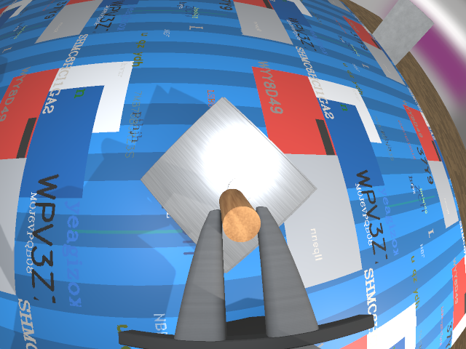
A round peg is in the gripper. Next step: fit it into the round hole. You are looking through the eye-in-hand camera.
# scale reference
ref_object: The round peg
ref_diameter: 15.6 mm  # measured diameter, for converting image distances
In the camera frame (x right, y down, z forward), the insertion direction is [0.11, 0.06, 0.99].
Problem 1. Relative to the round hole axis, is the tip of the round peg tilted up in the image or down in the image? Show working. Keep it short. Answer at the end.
Tip at (232, 201)
30 mm back along its center line: (237, 215)
If it were straight, that would be at (225, 205)
The difference has a component of 10.5 px down in the image
At about 2.13 px/mm, that's 10.5 / 2.13 = 4.9 mm
Its back end leans asin(4.9 / 30) = 9° that way, so its tip points up in the image
Answer: up
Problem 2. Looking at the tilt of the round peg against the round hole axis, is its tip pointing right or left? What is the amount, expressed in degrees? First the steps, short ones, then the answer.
Tip at (232, 201)
30 mm back along its center line: (237, 215)
If it were straight, that would be at (225, 205)
The difference has a component of 12.7 px right
At about 2.14 px/mm, that's 12.7 / 2.14 = 5.9 mm
Its back end leans asin(5.9 / 30) = 11° that way, so its tip points left
Answer: left, 11°
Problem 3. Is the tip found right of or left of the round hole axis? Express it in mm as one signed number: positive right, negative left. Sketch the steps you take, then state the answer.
Tip at (232, 201), round hole at (240, 189)
Gap along the axis ≈ 3.3 mm
Pushed straight in, it lands at (232, 201)
Its miss has a component of 7.5 px left
Scale that way ≈ 1.63 px/mm
Offset = 7.5 / 1.63 = 4.6 mm
Answer: -4.6
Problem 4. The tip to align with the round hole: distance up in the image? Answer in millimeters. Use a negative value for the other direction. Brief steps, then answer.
Tip at (232, 201), round hole at (240, 189)
Gap along the axis ≈ 3.3 mm
Pushed straight in, it lands at (232, 201)
Its miss has a component of 11.3 px down in the image
Scale that way ≈ 1.63 px/mm
Offset = 11.3 / 1.63 = 6.9 mm
Answer: 6.9
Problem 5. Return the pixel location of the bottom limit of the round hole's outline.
(240, 202)
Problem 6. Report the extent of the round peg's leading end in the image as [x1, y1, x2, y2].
[219, 188, 245, 213]
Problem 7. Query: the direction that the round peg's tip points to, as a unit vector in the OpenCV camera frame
[-0.09, -0.10, 0.99]
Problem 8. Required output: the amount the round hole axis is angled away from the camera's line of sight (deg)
4°
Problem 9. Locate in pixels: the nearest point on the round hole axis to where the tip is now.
(239, 189)
